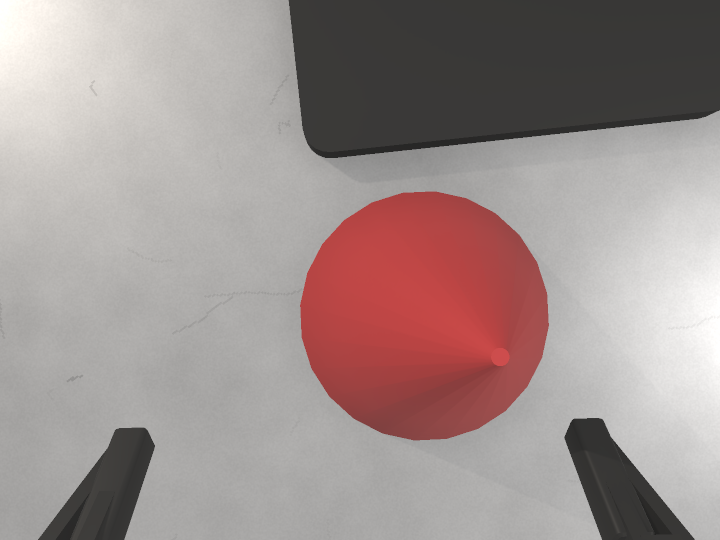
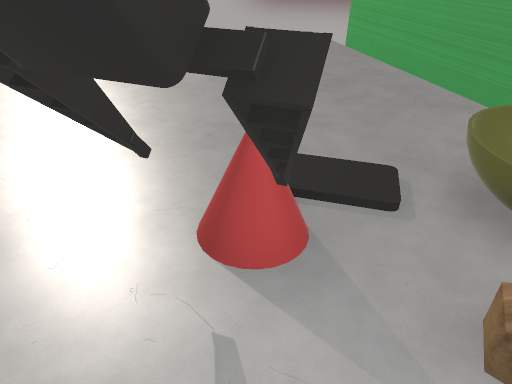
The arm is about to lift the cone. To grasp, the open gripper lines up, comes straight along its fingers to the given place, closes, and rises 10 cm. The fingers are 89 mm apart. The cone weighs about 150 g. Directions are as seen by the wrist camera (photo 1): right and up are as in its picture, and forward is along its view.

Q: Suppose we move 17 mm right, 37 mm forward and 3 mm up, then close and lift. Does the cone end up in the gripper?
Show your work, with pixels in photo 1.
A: Open fingertips: [262, 382] and [571, 376]
Their height above the table: 23 mm
Way in: clear.
The fingers overlap it by 16 mm from their tips.
They meet a corner or a slope.
That's too steep for friction to hold.
Answer: No.
